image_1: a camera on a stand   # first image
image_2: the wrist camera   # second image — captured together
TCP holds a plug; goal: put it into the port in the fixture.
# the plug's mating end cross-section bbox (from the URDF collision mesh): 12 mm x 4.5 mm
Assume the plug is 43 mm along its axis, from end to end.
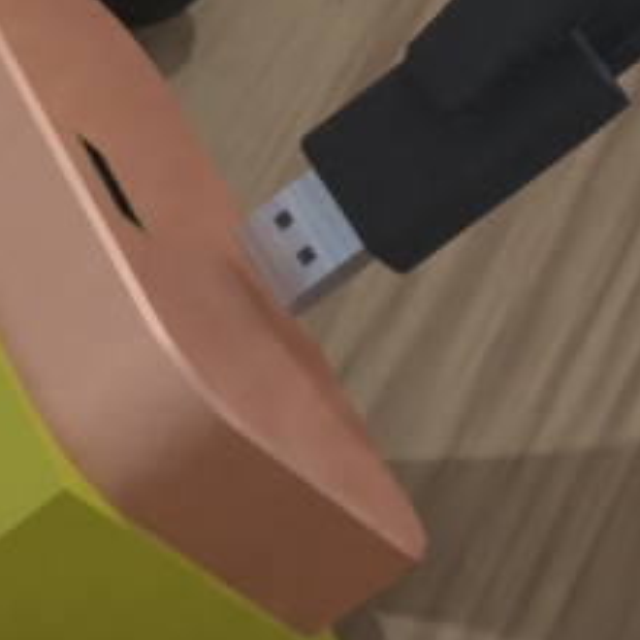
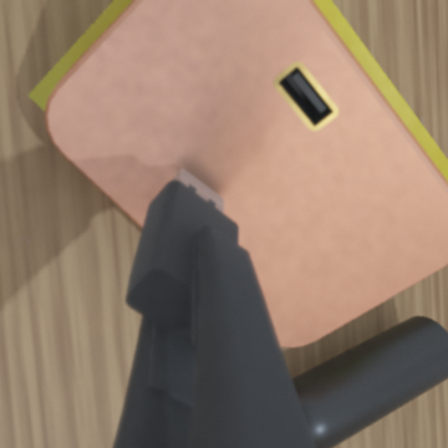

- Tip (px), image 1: (262, 273)
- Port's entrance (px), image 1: (110, 183)
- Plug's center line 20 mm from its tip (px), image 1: (407, 165)
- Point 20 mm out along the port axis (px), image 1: (258, 68)
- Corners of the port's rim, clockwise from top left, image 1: (77, 134), (100, 152), (144, 232), (121, 214)
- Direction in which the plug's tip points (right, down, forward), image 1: [-0.74, 0.59, 0.33]
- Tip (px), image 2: (197, 190)
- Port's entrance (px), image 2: (306, 97)
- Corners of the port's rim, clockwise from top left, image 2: (277, 82), (297, 65), (334, 111), (314, 127)
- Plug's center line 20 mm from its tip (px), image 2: (191, 237)
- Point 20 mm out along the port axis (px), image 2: (315, 135)
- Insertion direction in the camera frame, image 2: [0.08, -0.59, 0.81]
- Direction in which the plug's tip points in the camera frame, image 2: [0.08, -0.59, 0.81]
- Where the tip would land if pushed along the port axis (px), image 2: (198, 185)
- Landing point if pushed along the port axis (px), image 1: (244, 287)

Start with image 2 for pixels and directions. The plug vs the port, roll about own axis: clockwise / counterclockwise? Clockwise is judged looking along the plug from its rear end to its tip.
Counterclockwise

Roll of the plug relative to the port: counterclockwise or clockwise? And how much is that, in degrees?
9 degrees counterclockwise

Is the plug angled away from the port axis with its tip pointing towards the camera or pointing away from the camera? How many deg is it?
0 degrees

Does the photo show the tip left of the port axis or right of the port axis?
Left

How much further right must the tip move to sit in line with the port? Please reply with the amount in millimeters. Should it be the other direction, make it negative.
+23.2

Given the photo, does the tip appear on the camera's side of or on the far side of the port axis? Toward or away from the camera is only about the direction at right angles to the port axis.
Far side

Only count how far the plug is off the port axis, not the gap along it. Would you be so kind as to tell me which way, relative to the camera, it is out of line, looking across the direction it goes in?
Away from the camera

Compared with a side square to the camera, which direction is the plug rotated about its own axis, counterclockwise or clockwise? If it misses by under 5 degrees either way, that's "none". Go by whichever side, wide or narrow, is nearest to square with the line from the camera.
Clockwise

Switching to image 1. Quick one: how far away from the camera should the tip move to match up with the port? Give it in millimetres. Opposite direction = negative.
-23.7

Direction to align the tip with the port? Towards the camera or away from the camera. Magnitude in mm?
23.7 mm towards
